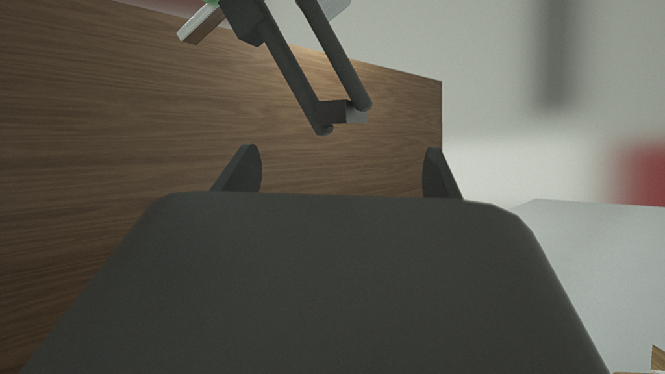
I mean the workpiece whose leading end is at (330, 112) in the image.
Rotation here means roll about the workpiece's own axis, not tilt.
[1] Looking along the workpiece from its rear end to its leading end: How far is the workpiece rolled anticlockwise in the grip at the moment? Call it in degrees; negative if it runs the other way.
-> 28
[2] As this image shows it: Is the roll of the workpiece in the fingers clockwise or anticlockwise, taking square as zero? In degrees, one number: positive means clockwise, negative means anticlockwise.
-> 28
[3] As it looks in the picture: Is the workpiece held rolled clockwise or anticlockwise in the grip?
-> Clockwise
